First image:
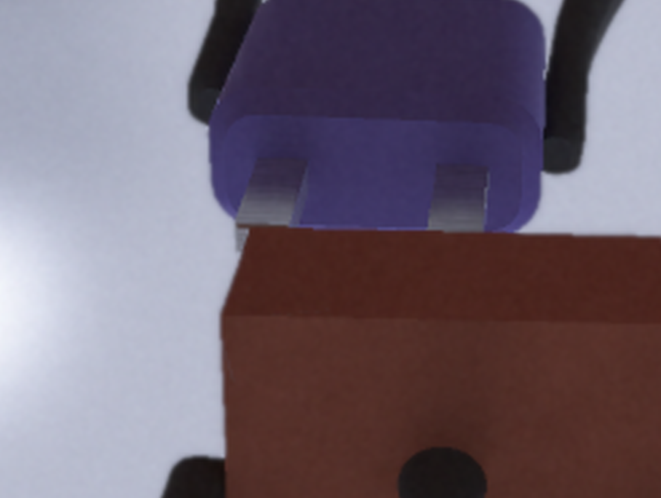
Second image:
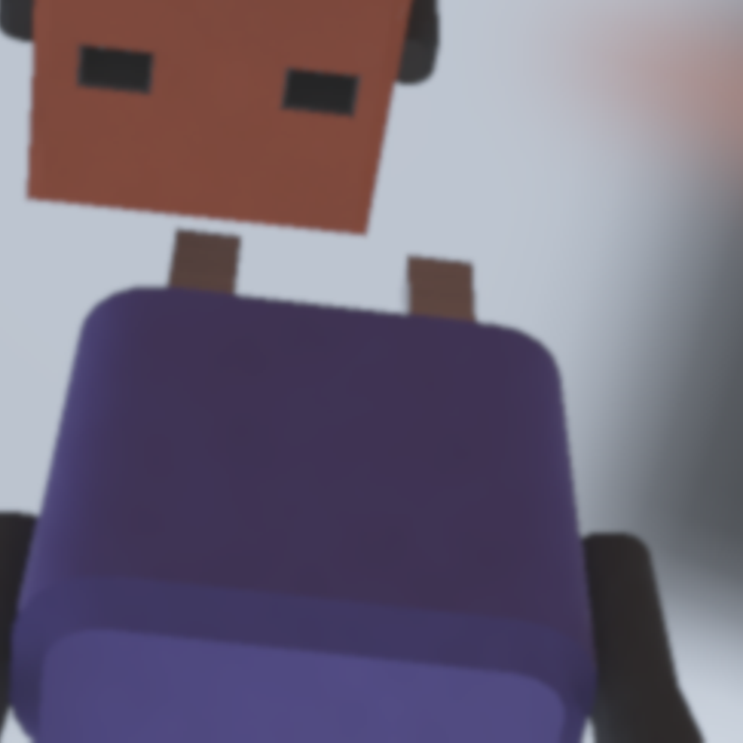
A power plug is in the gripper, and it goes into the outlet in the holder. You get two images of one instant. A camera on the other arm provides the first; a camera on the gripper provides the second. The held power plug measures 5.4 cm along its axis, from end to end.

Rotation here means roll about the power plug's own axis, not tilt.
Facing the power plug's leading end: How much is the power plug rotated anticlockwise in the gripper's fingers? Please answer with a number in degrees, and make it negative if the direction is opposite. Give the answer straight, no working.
6
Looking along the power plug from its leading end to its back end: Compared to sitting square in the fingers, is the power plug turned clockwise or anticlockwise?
Anticlockwise
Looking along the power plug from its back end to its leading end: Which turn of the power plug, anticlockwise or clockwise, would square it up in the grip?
Anticlockwise
